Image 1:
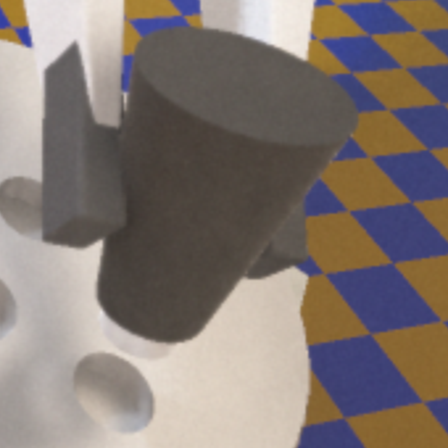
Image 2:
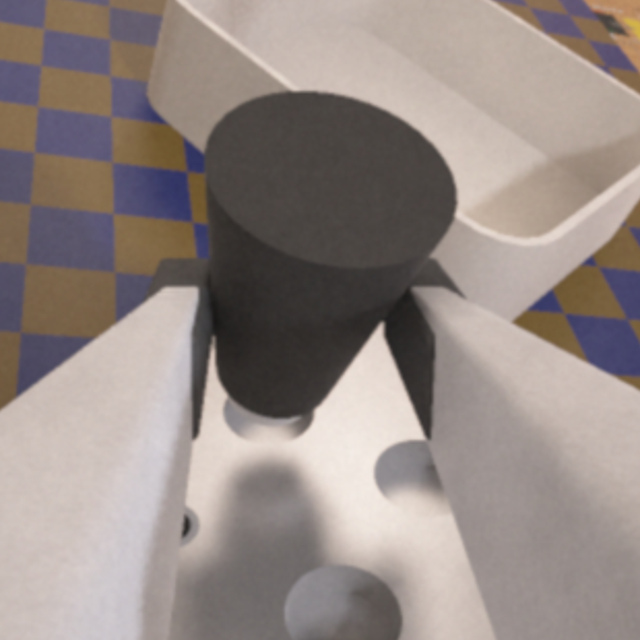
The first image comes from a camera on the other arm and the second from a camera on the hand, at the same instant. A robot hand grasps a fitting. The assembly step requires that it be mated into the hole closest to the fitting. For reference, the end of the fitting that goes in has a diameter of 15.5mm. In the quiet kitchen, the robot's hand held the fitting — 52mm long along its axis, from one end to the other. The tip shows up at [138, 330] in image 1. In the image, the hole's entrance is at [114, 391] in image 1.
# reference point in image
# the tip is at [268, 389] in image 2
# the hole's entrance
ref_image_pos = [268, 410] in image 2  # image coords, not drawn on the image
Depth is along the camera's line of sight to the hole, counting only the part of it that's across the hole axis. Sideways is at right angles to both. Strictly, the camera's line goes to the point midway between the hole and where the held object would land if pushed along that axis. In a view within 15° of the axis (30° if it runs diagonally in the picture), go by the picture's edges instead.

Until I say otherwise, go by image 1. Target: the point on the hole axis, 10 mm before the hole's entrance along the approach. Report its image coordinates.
[141, 365]

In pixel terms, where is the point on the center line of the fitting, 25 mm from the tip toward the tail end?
[184, 223]

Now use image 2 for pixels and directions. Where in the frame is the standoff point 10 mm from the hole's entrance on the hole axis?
[269, 370]

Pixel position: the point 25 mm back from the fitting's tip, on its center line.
[294, 299]

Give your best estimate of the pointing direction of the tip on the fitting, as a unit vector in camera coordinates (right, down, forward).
[-0.15, 0.69, 0.71]

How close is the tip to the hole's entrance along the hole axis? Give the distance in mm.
11.3 mm

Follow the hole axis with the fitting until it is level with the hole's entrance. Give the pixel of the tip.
[267, 436]

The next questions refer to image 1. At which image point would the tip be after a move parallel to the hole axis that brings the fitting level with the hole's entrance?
[109, 361]

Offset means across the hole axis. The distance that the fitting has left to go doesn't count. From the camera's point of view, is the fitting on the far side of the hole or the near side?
The far side

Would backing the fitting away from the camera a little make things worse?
Yes

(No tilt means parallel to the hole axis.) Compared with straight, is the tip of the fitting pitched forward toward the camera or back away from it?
The tip is pitched forward toward the camera.

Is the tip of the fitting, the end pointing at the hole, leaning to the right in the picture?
Yes

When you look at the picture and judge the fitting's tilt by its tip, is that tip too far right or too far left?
The tip is too far right.
